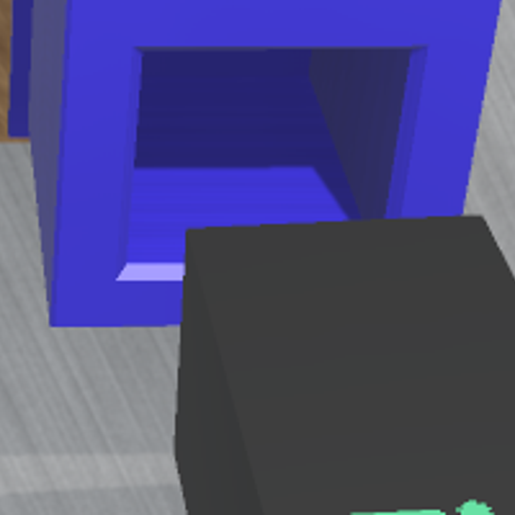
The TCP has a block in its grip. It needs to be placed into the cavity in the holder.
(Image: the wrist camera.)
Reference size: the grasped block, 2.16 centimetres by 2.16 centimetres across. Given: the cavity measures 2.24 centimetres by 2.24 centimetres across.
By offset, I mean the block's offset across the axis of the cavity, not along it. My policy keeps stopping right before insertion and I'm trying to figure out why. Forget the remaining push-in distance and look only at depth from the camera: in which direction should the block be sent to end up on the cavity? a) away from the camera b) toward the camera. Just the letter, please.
b
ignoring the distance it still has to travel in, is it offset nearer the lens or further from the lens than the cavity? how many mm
further from the lens, 1.1 mm
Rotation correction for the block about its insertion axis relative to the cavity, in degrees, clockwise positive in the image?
+2
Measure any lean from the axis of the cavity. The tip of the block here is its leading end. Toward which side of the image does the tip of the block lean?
Left
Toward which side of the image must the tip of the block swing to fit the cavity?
Right
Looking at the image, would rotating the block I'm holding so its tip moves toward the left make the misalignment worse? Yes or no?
Yes
